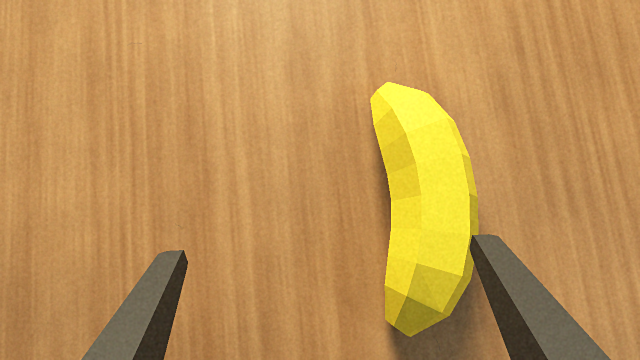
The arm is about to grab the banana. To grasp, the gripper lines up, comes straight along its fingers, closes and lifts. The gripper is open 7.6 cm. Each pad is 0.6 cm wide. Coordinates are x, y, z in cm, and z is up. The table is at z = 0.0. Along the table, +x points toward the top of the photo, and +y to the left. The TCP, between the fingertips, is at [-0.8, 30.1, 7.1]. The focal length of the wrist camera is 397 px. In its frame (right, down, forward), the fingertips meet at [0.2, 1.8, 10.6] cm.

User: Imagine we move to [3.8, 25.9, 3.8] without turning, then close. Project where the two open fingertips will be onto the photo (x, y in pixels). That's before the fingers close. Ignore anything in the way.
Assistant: [338, 127] and [545, 115]

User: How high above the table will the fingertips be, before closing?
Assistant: 3.8 cm

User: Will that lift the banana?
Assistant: No.

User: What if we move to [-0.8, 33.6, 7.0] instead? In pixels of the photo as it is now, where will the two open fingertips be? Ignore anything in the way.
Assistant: [59, 255] and [337, 241]

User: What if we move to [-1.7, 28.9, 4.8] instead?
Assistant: [245, 280] and [482, 268]

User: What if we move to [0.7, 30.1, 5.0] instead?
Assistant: [211, 206] and [444, 194]

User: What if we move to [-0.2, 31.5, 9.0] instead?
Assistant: [92, 228] and [432, 210]

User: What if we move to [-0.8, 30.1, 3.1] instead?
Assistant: [224, 253] and [431, 242]

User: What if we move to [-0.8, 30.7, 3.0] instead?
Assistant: [208, 253] and [413, 242]
